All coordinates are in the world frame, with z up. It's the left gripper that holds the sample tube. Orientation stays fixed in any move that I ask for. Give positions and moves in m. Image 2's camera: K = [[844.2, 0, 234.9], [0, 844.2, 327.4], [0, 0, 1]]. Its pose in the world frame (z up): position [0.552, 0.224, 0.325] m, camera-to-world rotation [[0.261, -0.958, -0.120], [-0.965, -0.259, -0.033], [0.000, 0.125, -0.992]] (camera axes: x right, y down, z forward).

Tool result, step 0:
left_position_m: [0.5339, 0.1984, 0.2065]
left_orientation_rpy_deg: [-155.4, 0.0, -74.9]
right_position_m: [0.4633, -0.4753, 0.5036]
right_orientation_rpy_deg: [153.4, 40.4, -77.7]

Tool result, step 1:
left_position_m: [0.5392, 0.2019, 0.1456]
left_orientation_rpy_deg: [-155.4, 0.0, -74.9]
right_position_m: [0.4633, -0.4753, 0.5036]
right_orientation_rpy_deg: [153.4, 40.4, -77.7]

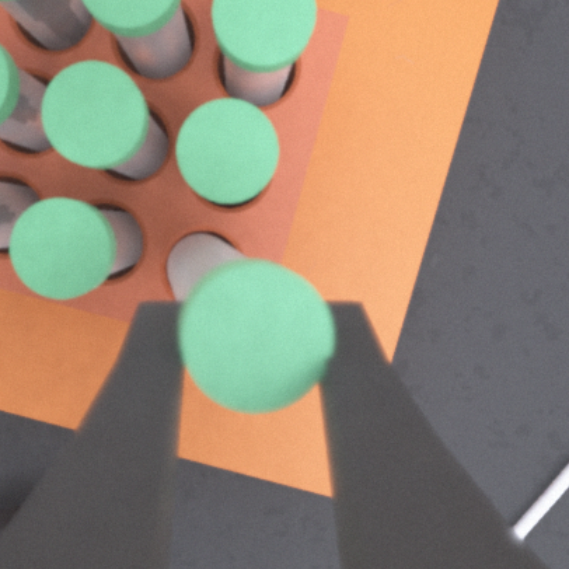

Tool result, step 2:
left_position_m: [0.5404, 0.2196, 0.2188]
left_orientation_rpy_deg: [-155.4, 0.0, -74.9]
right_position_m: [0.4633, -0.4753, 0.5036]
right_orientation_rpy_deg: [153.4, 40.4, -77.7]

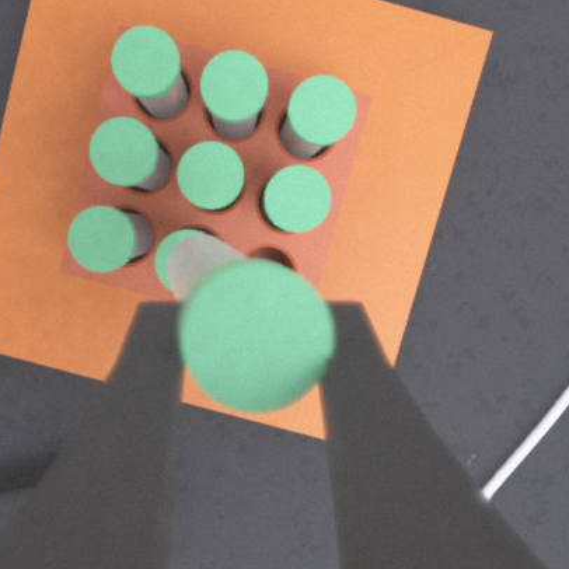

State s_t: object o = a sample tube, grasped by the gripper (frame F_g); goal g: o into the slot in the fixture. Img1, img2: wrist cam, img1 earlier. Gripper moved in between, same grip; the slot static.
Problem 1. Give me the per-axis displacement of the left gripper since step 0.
[0.0065, 0.0212, 0.0123]
